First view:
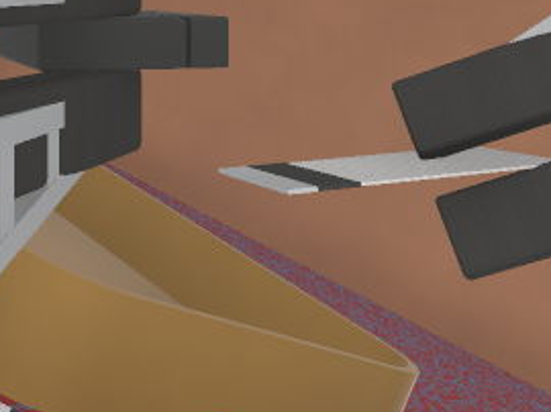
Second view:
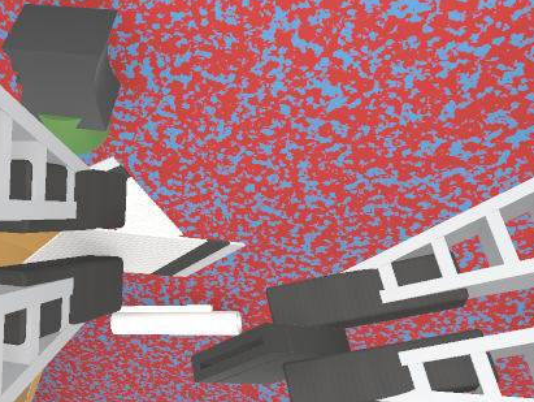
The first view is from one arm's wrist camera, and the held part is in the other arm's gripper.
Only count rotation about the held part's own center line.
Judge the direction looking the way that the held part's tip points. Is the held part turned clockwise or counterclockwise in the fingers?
Counterclockwise
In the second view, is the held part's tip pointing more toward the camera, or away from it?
Away
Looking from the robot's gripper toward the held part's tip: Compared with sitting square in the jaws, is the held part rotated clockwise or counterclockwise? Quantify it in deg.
Counterclockwise, 25°
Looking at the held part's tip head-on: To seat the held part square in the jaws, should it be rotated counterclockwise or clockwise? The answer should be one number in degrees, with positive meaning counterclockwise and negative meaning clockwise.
25
